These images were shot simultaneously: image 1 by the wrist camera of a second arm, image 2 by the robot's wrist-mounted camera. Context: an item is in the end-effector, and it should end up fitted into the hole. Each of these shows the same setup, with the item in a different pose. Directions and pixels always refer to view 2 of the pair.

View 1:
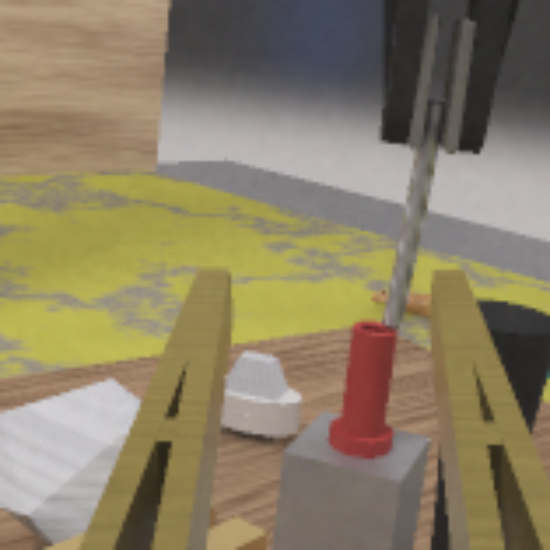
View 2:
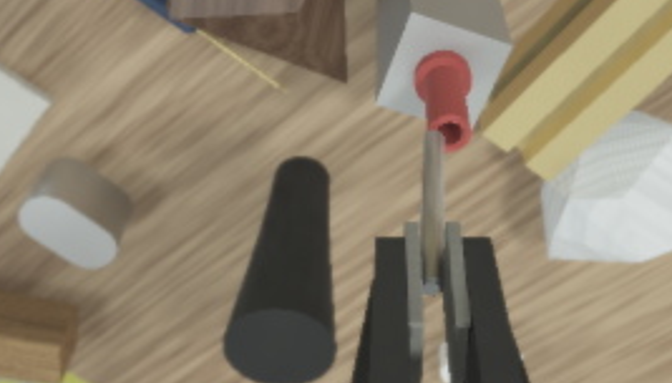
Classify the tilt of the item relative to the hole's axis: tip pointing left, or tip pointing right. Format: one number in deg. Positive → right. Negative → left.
3
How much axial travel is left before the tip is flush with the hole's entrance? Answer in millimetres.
0 mm

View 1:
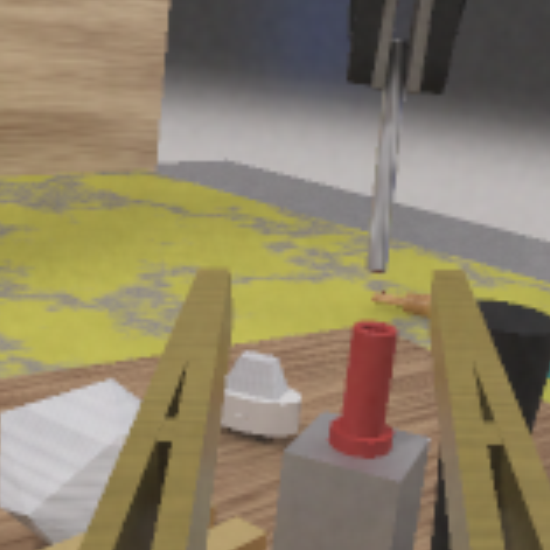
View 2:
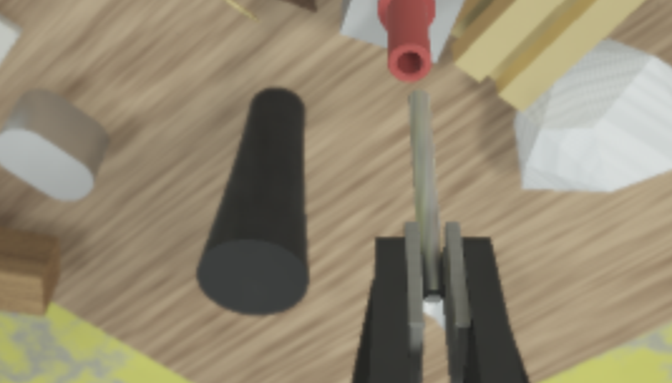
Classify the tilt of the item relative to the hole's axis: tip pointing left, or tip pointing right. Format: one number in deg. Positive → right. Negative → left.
0
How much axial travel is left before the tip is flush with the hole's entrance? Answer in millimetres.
11 mm

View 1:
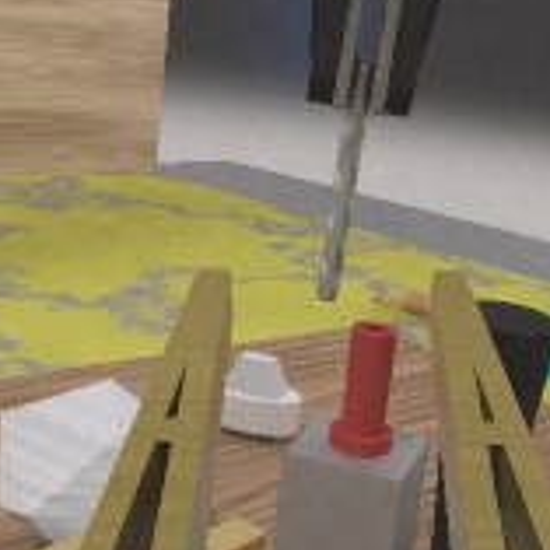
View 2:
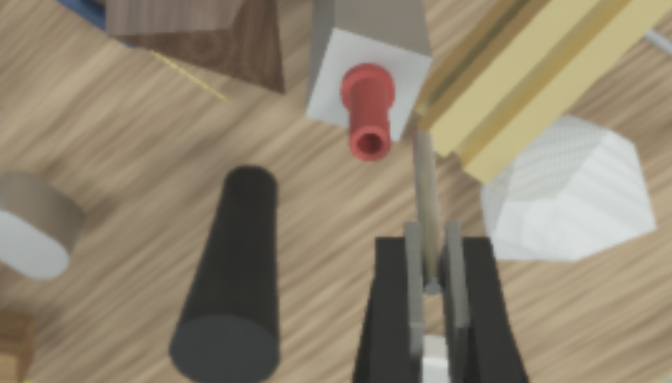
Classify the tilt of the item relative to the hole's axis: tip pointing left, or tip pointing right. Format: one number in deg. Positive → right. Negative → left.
2
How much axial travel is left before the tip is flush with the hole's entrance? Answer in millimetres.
6 mm

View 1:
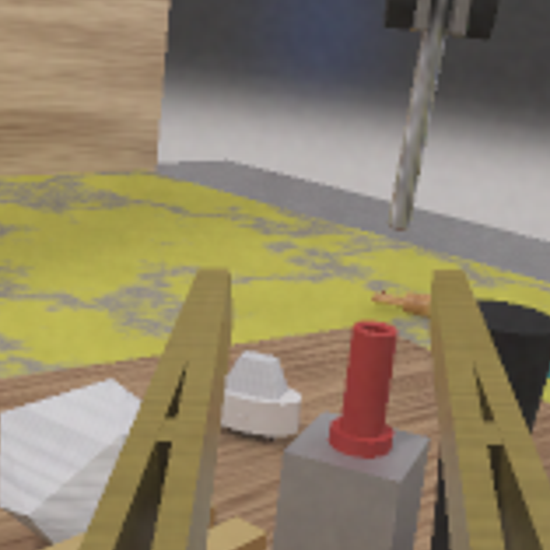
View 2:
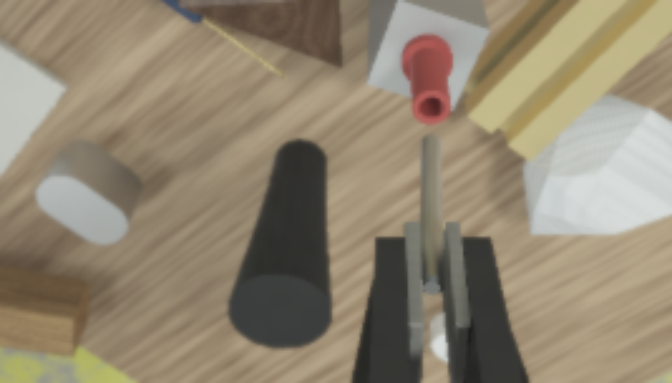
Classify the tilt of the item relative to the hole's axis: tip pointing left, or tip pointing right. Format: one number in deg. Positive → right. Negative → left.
2
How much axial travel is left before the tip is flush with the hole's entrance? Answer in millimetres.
21 mm

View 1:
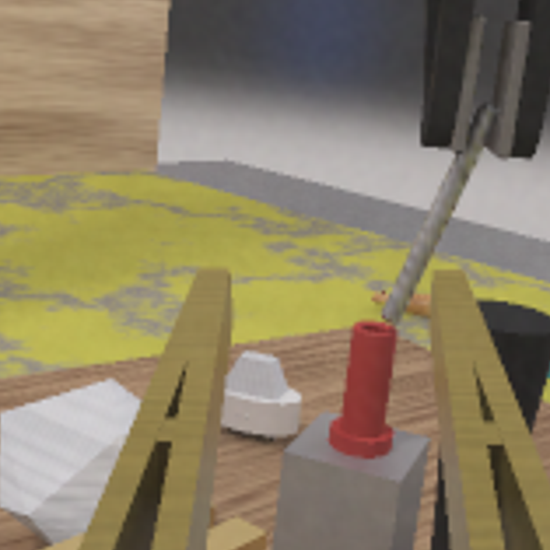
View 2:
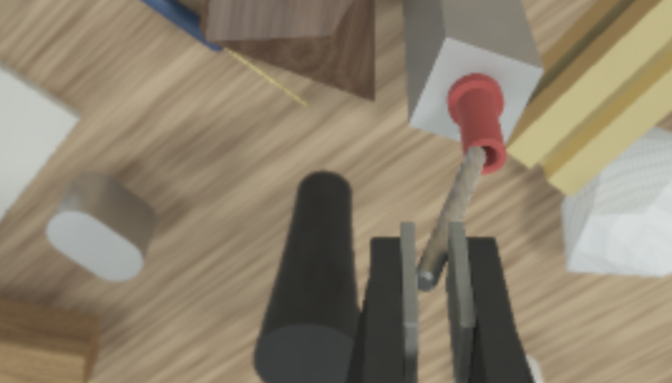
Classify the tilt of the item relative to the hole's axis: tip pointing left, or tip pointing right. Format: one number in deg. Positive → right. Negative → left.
15
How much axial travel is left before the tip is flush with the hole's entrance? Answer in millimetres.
3 mm
